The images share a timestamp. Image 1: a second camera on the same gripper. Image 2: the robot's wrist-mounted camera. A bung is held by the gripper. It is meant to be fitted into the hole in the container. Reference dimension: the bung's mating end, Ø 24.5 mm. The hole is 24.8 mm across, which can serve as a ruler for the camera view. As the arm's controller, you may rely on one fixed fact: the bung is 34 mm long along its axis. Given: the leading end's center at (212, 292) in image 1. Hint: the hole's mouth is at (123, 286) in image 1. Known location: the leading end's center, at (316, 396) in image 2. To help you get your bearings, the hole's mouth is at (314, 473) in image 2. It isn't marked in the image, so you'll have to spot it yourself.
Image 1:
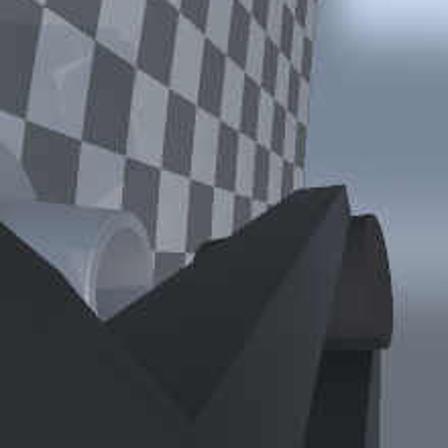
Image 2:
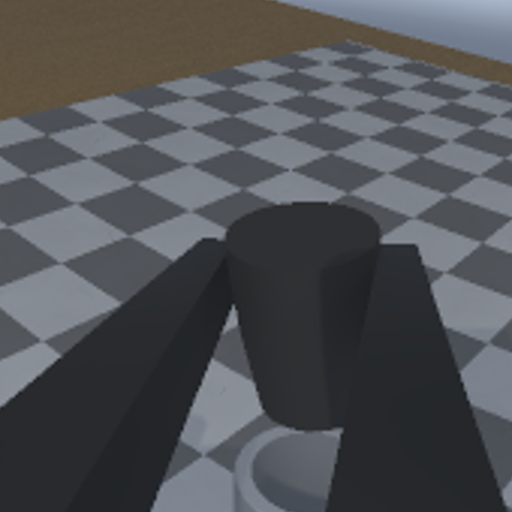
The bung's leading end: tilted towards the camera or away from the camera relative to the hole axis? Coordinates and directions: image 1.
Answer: Away
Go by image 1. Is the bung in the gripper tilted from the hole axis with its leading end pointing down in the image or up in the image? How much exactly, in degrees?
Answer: Down, 7.6 deg
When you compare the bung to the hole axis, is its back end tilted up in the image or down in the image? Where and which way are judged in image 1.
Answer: Up
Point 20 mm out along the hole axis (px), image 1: (212, 296)
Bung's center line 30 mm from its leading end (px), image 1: (359, 283)
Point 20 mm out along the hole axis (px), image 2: (321, 397)
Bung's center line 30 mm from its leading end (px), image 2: (303, 254)
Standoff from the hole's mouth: 20 mm
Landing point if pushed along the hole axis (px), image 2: (309, 472)
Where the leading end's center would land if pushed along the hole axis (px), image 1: (122, 282)
